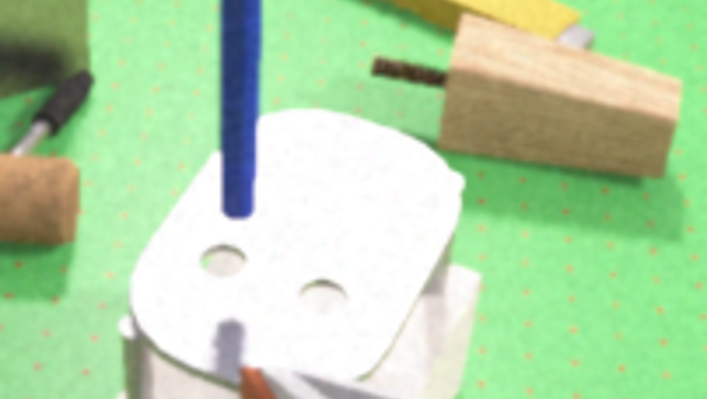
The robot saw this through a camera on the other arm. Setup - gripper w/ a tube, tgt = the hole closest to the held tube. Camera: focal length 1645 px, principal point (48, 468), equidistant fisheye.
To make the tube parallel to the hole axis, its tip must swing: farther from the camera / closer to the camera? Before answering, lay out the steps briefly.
If it were straight, the tube would be seen about 45° from end-on
It's seen about 44° from end-on
Its back end leans 45 - 44 = 1° closer to the camera, so its tip points farther from the camera
=> closer

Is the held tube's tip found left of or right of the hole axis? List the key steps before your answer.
Tip at (237, 208), hole at (223, 260)
Gap along the axis ≈ 11.6 mm
Pushed straight in, it lands at (237, 258)
Its miss has a component of 14.2 px right
Scale that way ≈ 5.99 px/mm
Offset = 14.2 / 5.99 = 2.4 mm
=> right
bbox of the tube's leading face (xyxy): [218, 195, 257, 222]
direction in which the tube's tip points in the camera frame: [0.07, 0.57, 0.82]
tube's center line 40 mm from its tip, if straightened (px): (238, 13)
